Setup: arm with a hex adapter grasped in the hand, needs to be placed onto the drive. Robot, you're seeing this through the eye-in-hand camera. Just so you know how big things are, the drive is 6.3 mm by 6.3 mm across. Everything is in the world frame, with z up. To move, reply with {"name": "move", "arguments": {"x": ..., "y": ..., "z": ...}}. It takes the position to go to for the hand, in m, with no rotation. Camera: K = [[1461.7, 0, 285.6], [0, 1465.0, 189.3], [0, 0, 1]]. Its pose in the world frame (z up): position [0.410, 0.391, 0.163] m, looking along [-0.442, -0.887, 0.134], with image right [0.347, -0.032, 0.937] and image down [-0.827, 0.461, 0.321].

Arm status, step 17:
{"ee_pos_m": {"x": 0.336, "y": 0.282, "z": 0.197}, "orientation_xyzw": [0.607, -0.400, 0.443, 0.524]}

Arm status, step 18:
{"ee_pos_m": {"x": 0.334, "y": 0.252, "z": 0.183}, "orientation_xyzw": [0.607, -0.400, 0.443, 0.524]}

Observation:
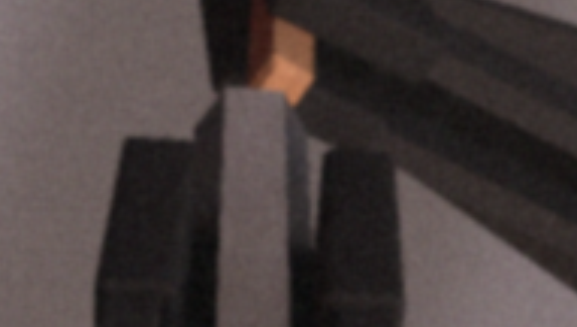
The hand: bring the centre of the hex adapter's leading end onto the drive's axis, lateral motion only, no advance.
{"name": "move", "arguments": {"x": 0.335, "y": 0.252, "z": 0.186}}
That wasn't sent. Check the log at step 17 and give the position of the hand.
{"x": 0.336, "y": 0.282, "z": 0.197}
